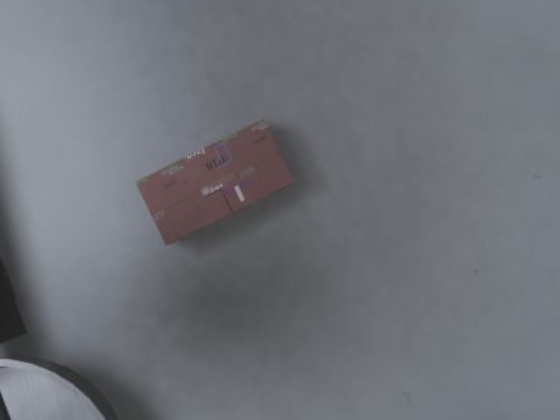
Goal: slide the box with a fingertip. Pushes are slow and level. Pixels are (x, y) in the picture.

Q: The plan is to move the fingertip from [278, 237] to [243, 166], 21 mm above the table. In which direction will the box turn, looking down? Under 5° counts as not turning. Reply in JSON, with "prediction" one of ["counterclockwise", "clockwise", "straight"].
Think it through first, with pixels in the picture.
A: In the picture, it goes mostly up.
The center of mass is at [217, 182].
The push's line passes right of the center of mass.
Pushing up, right of the center of mass, turns it counterclockwise.
Answer: {"prediction": "counterclockwise"}
